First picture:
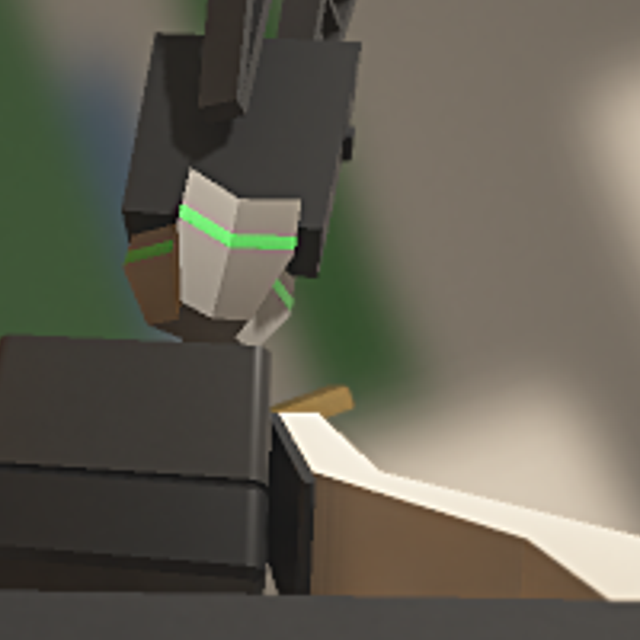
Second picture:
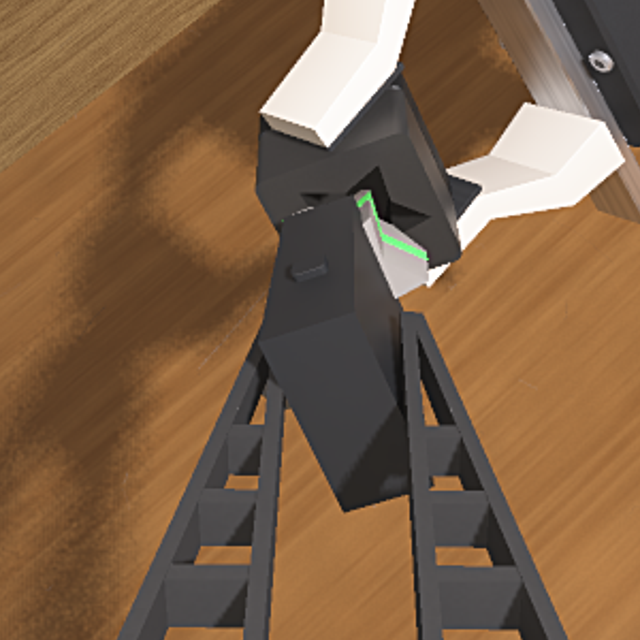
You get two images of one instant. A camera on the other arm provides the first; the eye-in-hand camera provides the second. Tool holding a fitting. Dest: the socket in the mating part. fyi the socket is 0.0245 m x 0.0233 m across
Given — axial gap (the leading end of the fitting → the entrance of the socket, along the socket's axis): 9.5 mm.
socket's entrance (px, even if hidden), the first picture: (143, 397)
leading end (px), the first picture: (203, 332)
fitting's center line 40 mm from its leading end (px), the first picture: (249, 105)
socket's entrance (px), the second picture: (360, 222)
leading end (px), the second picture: (348, 227)
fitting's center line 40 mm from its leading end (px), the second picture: (348, 380)
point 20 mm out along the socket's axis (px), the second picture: (365, 297)
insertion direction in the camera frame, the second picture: [-0.02, -0.49, 0.87]
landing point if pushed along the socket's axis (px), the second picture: (347, 193)
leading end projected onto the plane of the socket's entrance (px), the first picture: (198, 400)
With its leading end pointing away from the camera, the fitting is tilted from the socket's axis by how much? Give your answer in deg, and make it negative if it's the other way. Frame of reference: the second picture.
6
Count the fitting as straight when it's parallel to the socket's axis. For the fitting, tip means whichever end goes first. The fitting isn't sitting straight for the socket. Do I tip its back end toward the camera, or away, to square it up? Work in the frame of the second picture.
Away
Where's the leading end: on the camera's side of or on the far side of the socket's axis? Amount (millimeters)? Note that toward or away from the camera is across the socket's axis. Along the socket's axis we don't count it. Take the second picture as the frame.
camera's side, 6.5 mm
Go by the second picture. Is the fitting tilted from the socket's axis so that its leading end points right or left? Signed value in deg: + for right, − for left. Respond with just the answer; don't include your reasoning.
1
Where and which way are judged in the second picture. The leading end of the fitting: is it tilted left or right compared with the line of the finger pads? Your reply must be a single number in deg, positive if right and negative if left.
0
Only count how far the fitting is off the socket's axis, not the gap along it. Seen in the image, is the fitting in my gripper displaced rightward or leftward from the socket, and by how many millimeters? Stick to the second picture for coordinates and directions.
Leftward, 2.1 mm
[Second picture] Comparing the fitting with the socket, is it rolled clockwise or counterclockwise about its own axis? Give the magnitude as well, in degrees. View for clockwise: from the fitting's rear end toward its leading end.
clockwise, 1°
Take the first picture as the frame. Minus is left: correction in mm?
-6.8 mm
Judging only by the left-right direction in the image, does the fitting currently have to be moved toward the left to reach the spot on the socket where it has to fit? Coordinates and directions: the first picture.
Yes
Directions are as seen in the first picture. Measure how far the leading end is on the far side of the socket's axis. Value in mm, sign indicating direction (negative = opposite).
-1.0
